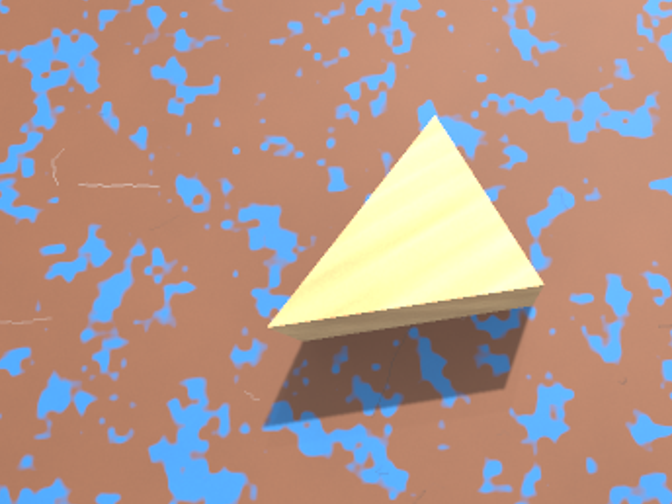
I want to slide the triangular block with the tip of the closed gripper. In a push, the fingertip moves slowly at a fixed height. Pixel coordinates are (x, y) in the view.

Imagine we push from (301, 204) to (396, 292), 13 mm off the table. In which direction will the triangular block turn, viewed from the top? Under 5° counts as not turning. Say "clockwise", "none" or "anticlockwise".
anticlockwise
